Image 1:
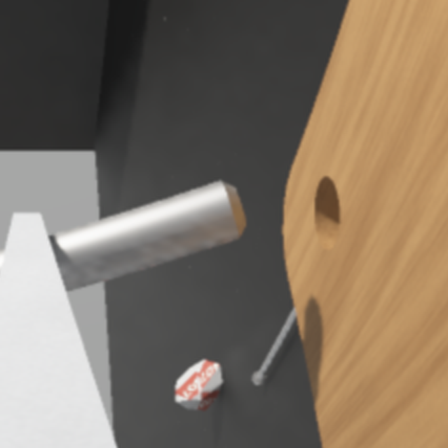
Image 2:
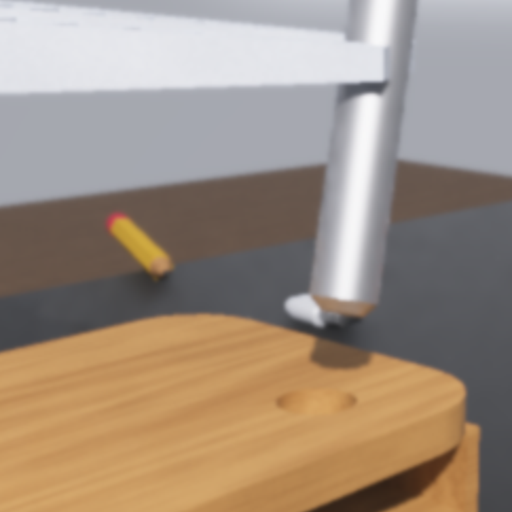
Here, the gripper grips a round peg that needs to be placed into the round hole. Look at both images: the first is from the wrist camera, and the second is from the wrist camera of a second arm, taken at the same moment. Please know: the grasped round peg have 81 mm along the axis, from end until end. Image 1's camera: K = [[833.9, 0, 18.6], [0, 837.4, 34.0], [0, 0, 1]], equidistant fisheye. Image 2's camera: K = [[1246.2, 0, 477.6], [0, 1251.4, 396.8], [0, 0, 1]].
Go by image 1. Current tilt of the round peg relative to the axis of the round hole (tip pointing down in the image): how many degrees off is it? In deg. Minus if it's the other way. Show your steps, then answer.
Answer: Tip at [240, 206]
30 mm back along its center line: [79, 257]
If it were straight, that would be at [71, 210]
The difference has a component of 48.2 px down in the image
At about 5.66 px/mm, that's 48.2 / 5.66 = 8.5 mm
Its tail end leans asin(8.5 / 30) = 16° that way, so its tip points up in the image
So: -16

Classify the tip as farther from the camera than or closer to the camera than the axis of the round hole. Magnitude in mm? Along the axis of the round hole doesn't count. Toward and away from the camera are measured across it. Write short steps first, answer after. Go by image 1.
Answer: Image 1: tip at [240, 206], round hole at [326, 212]
Image 2: tip at [342, 313], round hole at [316, 401]
Let g be the gap along the axis, d the offset away from image 1's camera, and s the offset downward in image 1
s ≈ -1.9 mm
In image 1 it looks 15.3 mm out along the axis: 0.93 g + 0.36 d = 15.3
In image 2 it looks 4.3 mm across the axis (right is positive): 0.99 d - 0.14 s = 4.3
Solving: g = 14.9 mm, d = 4.1 mm
So: 4.1 mm farther

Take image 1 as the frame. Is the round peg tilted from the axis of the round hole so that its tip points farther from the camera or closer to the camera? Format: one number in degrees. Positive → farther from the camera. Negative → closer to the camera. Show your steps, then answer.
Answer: If it were straight, the round peg would be seen about 75° from end-on
It's seen about 87° from end-on
Its tail end leans 87 - 75 = 12° farther from the camera, so its tip points closer to the camera
So: -12
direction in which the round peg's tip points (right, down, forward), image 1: [0.94, -0.32, -0.13]
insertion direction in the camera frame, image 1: [1.00, 0.00, 0.00]
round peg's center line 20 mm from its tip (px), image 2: [358, 186]
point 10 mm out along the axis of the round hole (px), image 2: [315, 341]
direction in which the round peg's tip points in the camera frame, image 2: [-0.13, 0.99, -0.01]
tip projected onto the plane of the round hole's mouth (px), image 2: [343, 403]
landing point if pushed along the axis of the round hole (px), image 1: [318, 202]

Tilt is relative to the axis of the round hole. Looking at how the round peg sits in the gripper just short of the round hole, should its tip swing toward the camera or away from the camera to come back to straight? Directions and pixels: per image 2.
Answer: Its tip should swing 18° away from the camera.

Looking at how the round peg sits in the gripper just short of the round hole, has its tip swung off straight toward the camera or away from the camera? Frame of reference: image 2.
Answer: Its tip has swung 18° toward the camera.

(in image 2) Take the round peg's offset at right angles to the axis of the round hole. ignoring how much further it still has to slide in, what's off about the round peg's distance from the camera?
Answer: it's too close

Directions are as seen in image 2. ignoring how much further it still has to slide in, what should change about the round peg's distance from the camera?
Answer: make it farther
